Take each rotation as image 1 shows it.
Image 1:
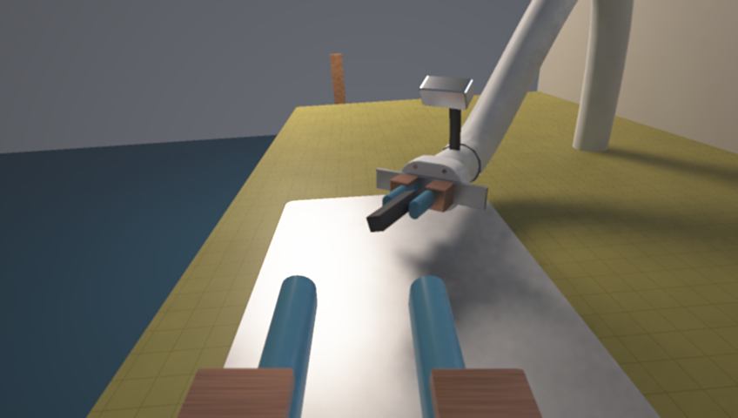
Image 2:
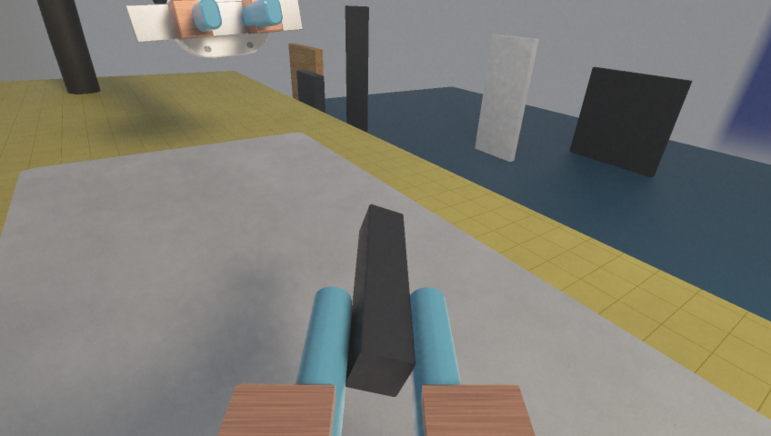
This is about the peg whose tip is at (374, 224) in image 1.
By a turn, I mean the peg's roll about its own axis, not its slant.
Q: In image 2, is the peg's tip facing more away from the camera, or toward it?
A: away
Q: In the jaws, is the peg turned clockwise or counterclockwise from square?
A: counterclockwise
